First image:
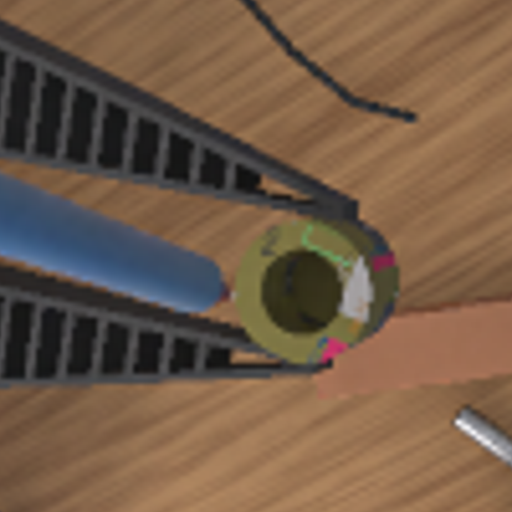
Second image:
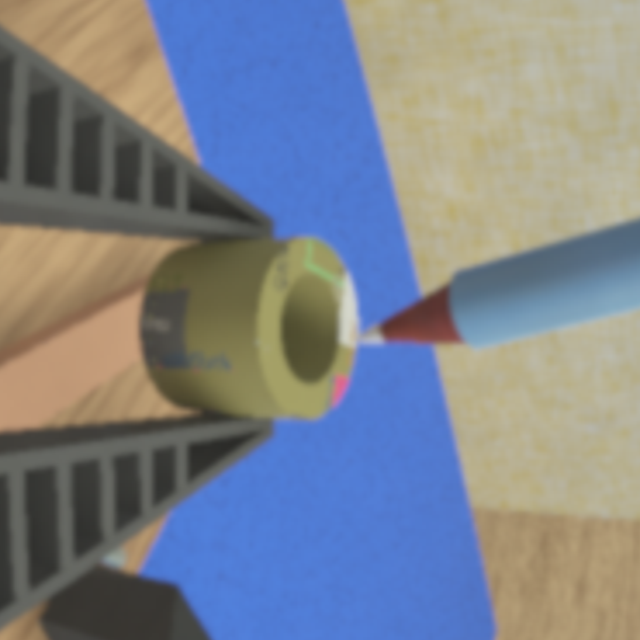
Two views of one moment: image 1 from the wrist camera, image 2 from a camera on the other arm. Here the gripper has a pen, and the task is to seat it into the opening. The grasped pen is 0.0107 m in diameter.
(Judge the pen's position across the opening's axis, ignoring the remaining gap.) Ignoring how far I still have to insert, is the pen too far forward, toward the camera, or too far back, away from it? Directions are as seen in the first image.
It's too far back.
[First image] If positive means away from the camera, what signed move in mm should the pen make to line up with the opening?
-9.1 mm
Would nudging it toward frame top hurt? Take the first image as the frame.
Yes
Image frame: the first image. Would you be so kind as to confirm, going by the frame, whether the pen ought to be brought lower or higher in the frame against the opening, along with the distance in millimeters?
Lower, 3.4 mm
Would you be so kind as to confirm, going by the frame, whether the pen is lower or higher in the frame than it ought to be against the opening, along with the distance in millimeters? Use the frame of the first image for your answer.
Higher, 3.4 mm
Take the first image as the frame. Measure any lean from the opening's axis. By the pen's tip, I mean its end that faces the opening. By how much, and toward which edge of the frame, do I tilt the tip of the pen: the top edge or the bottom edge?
13° toward the top edge
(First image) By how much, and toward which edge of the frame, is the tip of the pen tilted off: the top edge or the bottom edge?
13° toward the bottom edge
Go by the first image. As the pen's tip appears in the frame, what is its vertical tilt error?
Tip tilted down
